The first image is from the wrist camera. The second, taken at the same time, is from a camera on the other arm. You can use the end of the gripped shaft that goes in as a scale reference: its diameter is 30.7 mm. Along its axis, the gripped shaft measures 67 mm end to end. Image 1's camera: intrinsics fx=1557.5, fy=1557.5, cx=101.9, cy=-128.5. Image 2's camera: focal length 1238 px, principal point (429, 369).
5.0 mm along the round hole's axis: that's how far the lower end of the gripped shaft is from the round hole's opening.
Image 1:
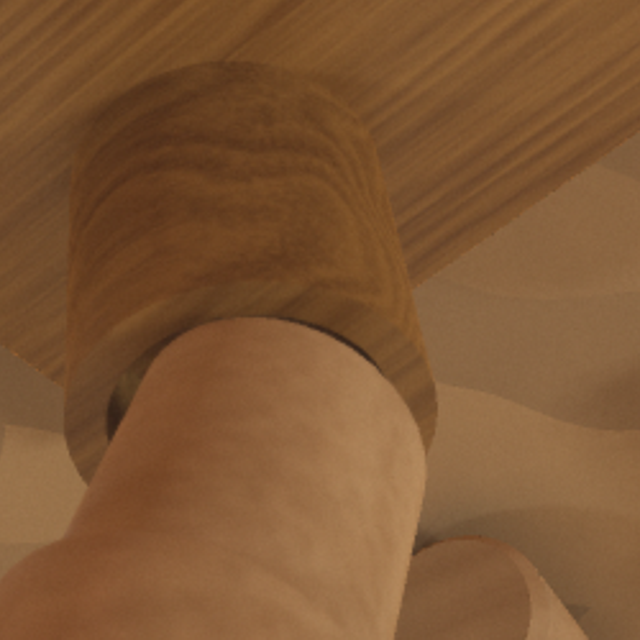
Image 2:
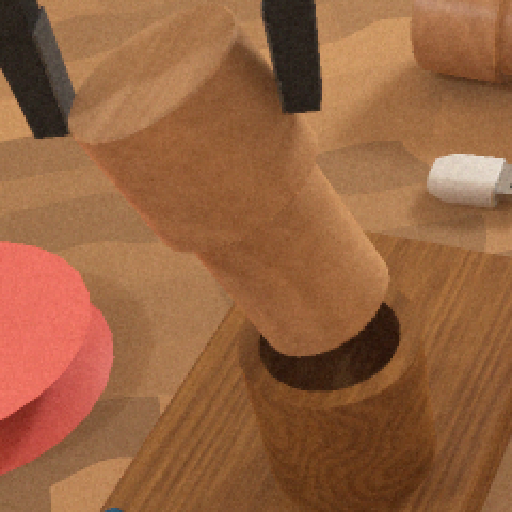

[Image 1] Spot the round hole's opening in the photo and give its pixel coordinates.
(250, 422)
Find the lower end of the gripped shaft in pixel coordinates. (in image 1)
(280, 435)
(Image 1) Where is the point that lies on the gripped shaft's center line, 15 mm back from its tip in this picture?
(246, 532)
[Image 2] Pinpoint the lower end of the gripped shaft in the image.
(331, 307)
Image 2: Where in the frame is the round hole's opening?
(329, 338)
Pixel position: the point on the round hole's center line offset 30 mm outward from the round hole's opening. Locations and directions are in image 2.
(307, 235)
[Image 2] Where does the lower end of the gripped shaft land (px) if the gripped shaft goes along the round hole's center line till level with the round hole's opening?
(334, 323)
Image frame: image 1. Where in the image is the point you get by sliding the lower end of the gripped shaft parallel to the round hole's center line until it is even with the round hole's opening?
(276, 398)
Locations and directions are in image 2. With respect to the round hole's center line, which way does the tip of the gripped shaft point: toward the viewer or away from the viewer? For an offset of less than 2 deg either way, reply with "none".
Toward
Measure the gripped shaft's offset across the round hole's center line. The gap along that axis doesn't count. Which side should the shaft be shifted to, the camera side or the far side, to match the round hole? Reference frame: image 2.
The camera side, 4 mm.
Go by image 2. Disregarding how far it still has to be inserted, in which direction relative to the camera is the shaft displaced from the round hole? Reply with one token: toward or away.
away
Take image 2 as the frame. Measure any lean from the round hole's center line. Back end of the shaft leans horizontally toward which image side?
Left
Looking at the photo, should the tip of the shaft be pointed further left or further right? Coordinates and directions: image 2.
It should be pointed further left.
